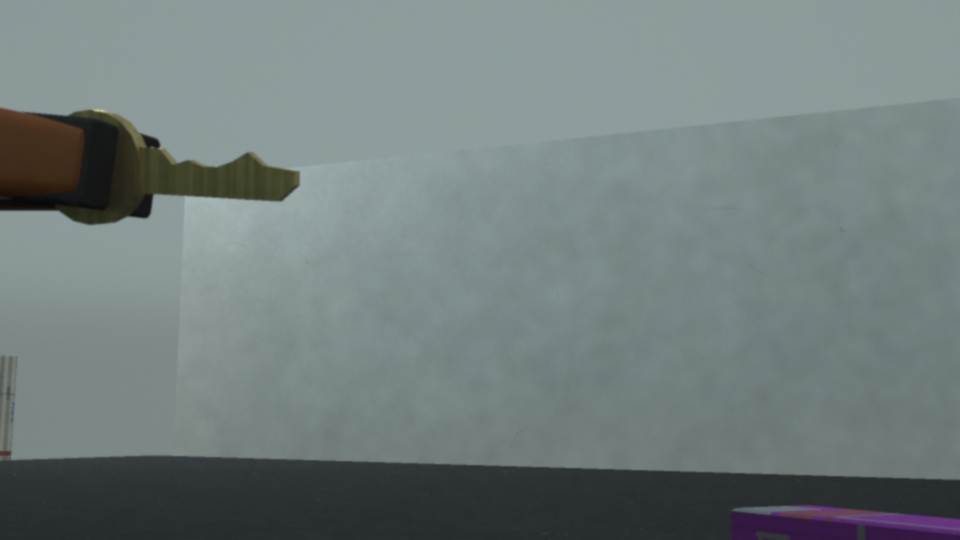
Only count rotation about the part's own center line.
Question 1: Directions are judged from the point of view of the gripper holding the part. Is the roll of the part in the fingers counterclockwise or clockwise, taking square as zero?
Clockwise

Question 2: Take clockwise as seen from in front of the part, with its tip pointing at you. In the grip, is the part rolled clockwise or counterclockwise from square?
Counterclockwise
